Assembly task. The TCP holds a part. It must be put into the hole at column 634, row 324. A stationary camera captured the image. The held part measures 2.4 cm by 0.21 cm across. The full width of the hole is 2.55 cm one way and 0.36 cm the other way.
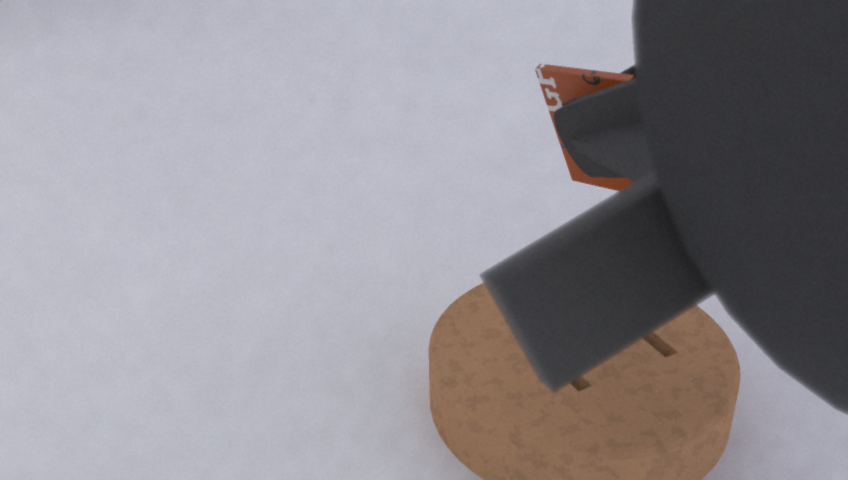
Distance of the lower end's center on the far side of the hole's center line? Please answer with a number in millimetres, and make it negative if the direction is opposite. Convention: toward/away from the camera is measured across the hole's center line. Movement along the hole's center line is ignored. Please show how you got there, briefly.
Lower end at (617, 188), hole at (634, 324)
Gap along the axis ≈ 27.9 mm
Pushed straight in, it lands at (607, 289)
Its miss has a component of 31.5 px further from the camera
Scale that way ≈ 2.41 px/mm
Offset = 31.5 / 2.41 = 13.1 mm
Answer: 13.1

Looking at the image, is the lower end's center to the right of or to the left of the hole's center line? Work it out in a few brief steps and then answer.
Lower end at (617, 188), hole at (634, 324)
Gap along the axis ≈ 27.9 mm
Pushed straight in, it lands at (607, 289)
Its miss has a component of 31.1 px to the left
Scale that way ≈ 4.33 px/mm
Offset = 31.1 / 4.33 = 7.2 mm
Answer: Left

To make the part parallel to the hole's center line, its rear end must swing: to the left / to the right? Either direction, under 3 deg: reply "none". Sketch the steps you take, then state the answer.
Lower end at (617, 188)
30 mm back along its center line: (585, 79)
If it were straight, that would be at (630, 61)
The difference has a component of 41.7 px to the left
At about 4.87 px/mm, that's 41.7 / 4.87 = 8.6 mm
Its rear end leans asin(8.6 / 30) = 17° that way, so its lower end points to the right
Answer: Right

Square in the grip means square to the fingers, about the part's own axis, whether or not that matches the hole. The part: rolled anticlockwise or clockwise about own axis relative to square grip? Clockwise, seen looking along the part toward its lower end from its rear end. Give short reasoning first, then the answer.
Across its lower end, its midline runs from (574, 178) to (663, 198)
Square in the fingers, that would run from (590, 165) to (647, 212)
So it's rolled about 25° anticlockwise
Answer: Anticlockwise

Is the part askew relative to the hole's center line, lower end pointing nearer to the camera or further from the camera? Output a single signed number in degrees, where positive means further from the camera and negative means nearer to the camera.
14

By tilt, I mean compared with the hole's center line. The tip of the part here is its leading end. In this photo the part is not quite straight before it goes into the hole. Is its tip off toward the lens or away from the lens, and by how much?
Away from the lens, 14°

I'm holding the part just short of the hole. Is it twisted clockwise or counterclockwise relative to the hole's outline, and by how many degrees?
Counterclockwise, 19 degrees.

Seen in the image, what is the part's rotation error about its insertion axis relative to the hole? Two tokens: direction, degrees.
anticlockwise 19
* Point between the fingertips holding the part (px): (601, 123)
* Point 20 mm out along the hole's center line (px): (643, 250)
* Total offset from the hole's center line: 14.9 mm
